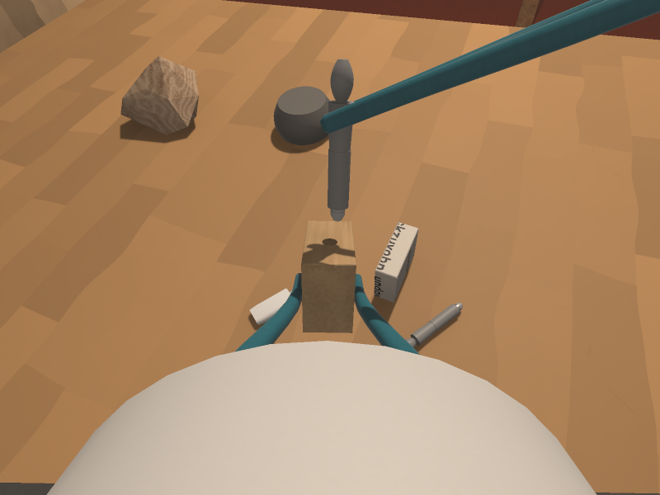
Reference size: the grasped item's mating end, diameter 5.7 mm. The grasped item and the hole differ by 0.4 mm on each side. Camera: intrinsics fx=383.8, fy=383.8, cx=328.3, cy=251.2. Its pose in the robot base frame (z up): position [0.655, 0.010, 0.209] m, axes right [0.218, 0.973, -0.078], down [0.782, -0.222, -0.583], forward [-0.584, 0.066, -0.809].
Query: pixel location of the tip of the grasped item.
(337, 219)
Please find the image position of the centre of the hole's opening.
(329, 241)
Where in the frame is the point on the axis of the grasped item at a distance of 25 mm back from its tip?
(339, 157)
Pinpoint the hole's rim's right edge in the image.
(337, 242)
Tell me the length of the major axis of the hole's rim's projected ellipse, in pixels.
15
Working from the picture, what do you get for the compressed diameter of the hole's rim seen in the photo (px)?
7
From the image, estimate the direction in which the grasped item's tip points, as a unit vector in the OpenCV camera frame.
[-0.02, 0.87, 0.49]
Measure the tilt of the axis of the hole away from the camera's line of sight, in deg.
63
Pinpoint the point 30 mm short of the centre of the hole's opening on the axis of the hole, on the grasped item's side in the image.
(330, 172)
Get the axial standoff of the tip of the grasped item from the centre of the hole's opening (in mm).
11
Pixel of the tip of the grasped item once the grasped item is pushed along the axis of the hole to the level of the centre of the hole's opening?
(336, 244)
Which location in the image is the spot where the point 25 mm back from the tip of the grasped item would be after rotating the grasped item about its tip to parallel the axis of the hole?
(339, 157)
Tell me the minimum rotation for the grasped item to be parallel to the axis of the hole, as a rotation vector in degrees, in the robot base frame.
[0, -1, 0]
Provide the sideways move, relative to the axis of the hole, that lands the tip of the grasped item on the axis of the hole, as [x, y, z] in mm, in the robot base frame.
[-2.9, -2.4, -0.8]
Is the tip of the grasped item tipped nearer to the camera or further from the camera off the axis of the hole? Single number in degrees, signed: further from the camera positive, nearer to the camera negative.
1
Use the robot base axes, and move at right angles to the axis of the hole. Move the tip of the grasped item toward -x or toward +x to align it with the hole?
-x
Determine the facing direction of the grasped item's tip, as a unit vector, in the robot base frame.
[0.39, -0.18, -0.90]
